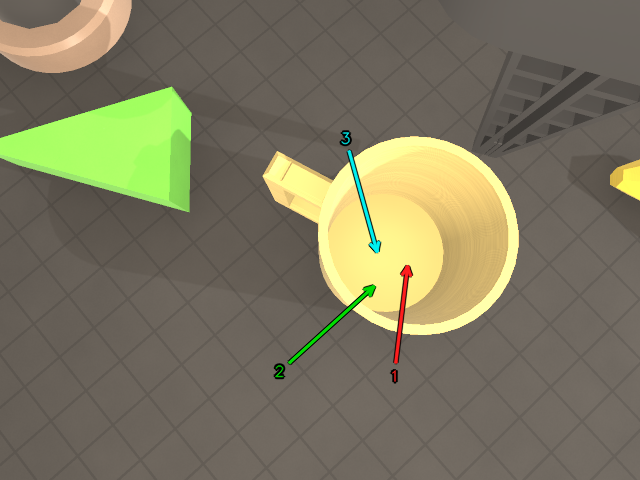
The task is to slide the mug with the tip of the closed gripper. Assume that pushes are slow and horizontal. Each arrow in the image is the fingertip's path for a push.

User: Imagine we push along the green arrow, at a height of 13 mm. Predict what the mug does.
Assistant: It slides, and turns counterclockwise by about 20° (seen from above).
